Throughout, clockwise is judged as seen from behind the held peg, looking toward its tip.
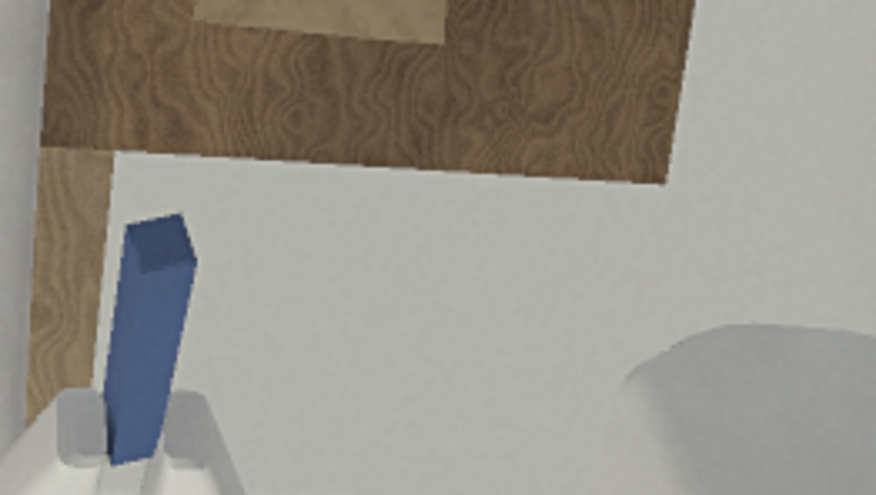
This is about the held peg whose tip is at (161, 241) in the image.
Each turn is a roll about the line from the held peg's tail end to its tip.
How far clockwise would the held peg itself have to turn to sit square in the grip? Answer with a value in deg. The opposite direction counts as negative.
-14.3
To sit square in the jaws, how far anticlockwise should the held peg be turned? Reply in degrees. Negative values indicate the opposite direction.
14.3
